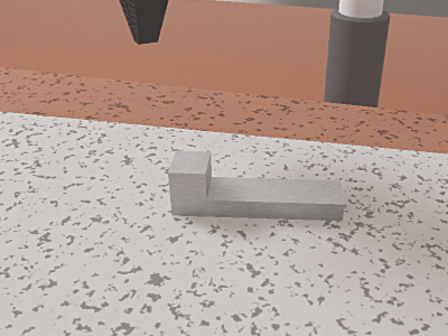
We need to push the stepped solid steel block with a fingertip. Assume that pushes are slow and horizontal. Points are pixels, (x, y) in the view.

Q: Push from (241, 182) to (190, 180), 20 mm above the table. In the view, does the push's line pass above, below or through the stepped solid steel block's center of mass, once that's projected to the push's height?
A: Through it

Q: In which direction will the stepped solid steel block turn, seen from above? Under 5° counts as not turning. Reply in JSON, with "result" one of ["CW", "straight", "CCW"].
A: {"result": "straight"}
